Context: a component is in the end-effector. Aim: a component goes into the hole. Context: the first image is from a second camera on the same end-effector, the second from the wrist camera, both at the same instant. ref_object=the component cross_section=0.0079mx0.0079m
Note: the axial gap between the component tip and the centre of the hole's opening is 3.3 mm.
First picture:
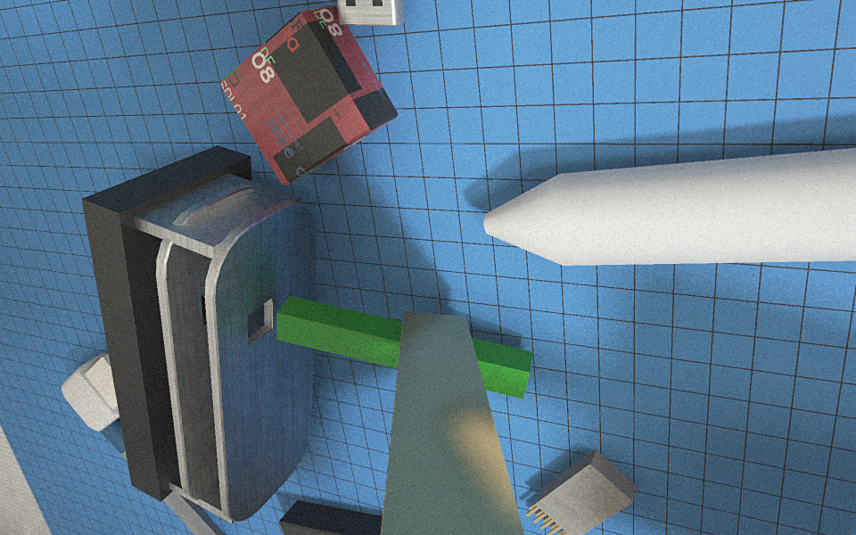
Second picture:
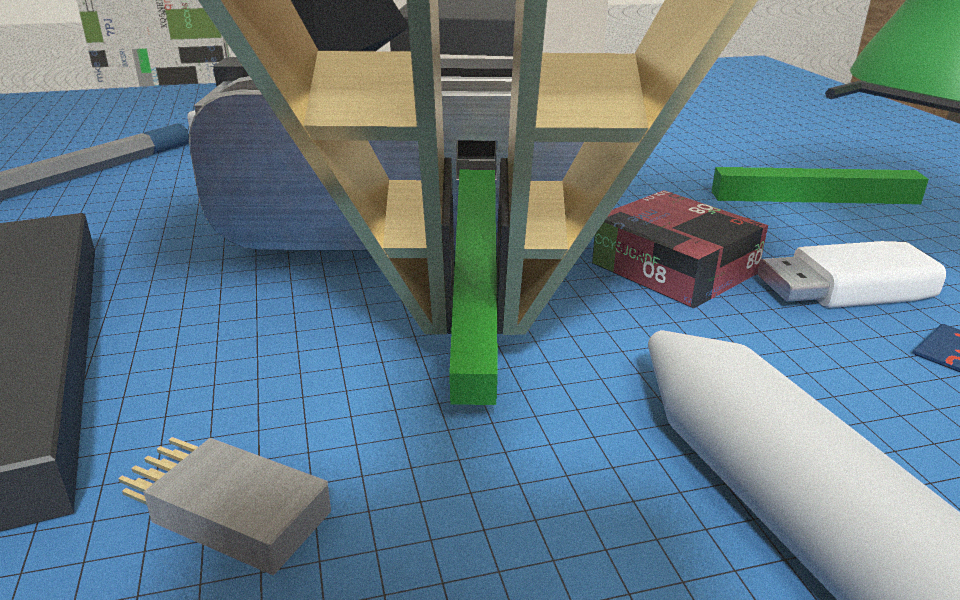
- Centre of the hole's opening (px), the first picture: [260, 322]
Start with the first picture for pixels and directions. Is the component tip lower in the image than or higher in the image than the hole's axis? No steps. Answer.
Higher
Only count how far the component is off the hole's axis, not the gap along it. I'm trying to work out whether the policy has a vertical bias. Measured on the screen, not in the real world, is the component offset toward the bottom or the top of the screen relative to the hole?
Top
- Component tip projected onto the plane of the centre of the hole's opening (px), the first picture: [272, 312]
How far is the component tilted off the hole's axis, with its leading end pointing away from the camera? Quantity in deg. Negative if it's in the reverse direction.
-11
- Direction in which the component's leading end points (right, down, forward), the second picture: [0.01, -0.68, 0.73]
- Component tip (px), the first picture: [283, 317]
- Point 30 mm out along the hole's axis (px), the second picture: [476, 210]
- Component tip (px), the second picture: [477, 184]
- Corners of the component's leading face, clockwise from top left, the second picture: [459, 169], [495, 170], [494, 199], [459, 199]
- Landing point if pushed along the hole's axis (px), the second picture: [477, 179]
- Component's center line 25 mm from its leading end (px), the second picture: [475, 254]
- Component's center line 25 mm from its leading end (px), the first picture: [381, 340]
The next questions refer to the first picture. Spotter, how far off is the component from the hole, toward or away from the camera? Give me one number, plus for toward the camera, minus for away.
-3 mm
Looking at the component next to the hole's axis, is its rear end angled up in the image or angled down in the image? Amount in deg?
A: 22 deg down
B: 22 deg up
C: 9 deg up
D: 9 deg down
C
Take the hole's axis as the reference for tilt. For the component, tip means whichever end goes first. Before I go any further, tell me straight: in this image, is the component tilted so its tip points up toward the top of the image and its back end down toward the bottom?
No
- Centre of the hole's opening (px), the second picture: [476, 160]
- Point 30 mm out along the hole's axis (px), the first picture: [366, 367]
